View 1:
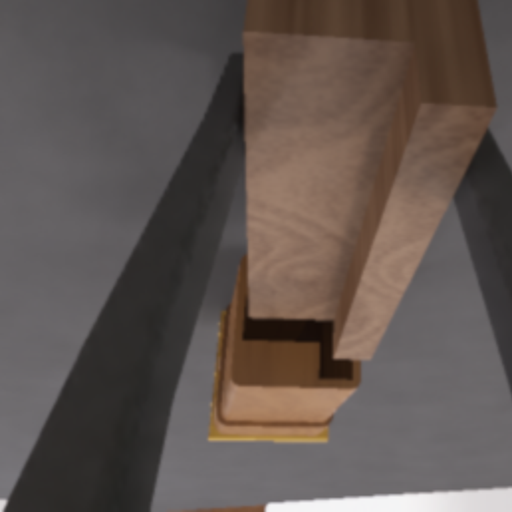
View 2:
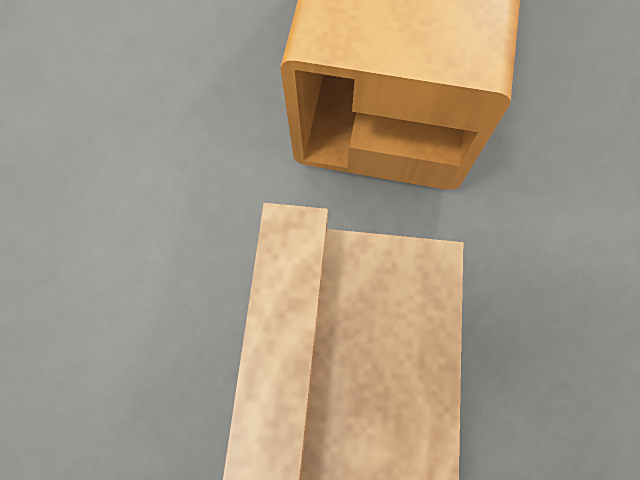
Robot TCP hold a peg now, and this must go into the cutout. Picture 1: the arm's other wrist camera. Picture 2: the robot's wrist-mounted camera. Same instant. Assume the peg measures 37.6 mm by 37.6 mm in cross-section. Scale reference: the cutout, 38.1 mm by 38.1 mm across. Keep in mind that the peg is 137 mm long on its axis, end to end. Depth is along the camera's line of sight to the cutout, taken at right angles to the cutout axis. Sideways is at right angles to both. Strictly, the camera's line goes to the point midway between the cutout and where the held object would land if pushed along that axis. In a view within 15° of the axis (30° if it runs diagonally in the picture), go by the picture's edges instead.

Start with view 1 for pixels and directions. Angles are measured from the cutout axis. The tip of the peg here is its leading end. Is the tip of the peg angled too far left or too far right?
Too far right
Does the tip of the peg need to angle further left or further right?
Further left
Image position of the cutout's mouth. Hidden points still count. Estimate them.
(298, 318)
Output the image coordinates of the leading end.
(310, 294)
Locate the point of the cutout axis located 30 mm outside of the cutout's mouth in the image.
(312, 289)
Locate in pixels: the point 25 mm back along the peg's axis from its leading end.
(316, 264)
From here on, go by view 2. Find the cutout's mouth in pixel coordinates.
(382, 136)
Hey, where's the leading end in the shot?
(362, 243)
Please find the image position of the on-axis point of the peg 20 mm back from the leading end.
(355, 341)
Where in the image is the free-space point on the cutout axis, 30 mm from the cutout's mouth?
(360, 263)
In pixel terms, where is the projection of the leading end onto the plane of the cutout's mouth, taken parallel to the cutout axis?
(382, 135)
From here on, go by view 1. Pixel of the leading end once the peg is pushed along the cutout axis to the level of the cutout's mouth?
(299, 318)
